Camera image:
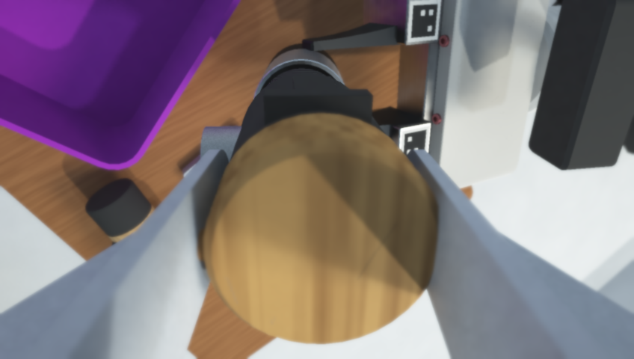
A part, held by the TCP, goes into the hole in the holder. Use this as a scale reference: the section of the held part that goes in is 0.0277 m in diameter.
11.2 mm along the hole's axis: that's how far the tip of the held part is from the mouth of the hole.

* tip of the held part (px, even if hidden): x=301, y=111
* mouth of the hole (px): x=301, y=109
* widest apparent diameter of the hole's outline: 89 px
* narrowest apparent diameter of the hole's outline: 87 px
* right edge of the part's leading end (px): x=342, y=110
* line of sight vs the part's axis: 15°
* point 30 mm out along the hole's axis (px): x=300, y=136
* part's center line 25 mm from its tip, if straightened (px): x=301, y=135
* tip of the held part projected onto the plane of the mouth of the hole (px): x=302, y=103
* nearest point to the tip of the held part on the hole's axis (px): x=301, y=118
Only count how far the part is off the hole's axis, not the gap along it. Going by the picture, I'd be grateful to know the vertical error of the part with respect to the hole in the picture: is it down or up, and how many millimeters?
Up, 2.3 mm
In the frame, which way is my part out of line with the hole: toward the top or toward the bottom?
top
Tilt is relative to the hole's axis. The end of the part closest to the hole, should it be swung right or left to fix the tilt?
It should be swung right.
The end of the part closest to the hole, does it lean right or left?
It leans left.
